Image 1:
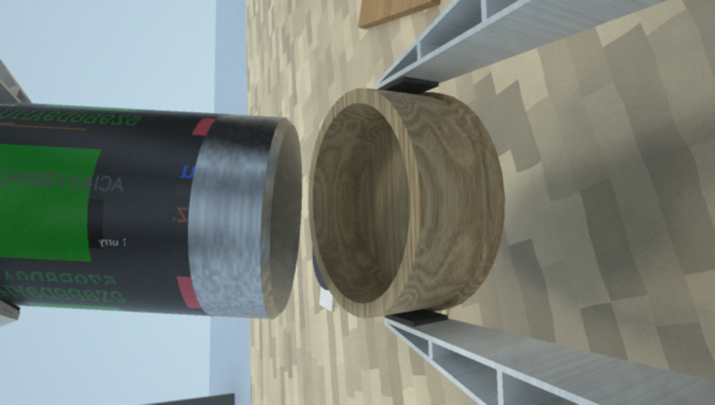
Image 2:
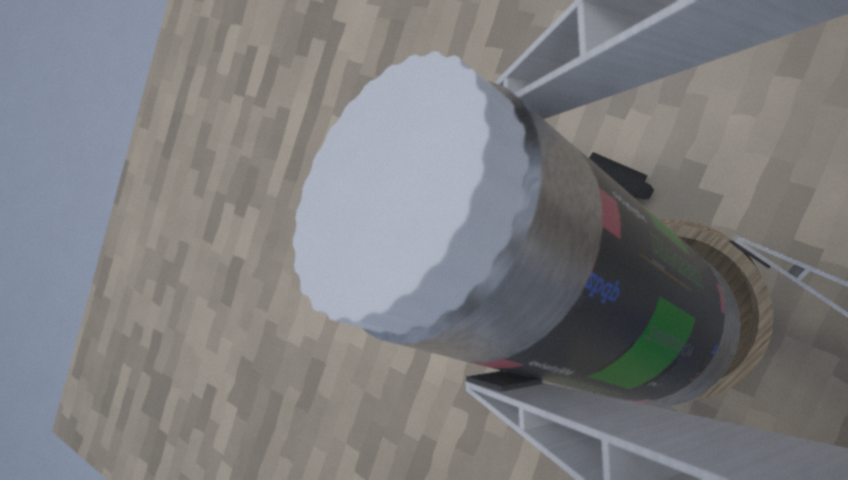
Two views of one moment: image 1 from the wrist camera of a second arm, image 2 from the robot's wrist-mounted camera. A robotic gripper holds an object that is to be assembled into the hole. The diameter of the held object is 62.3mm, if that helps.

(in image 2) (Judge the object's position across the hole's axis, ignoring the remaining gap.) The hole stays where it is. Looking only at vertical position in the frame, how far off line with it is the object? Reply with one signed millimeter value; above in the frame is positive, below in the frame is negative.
-1 mm
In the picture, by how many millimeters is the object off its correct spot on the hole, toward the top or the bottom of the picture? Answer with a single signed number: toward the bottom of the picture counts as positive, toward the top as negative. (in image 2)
+1 mm
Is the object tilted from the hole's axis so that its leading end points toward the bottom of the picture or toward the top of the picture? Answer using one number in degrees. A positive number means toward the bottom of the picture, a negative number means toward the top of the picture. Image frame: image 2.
+21
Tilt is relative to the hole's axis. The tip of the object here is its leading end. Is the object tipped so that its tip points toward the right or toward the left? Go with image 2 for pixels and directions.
Its tip points toward the right.
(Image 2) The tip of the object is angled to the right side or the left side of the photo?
It is angled to the right side.
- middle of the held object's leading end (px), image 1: (289, 217)
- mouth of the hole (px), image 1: (351, 203)
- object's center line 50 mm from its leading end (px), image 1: (131, 209)
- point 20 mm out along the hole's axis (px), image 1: (294, 204)
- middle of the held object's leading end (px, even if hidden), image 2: (650, 324)
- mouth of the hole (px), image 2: (667, 312)
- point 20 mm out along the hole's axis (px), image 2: (666, 322)
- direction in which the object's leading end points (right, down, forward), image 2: [0.69, 0.32, 0.65]
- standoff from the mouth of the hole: 21 mm
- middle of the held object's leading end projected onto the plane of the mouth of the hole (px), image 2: (653, 314)
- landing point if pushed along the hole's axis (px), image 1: (346, 215)
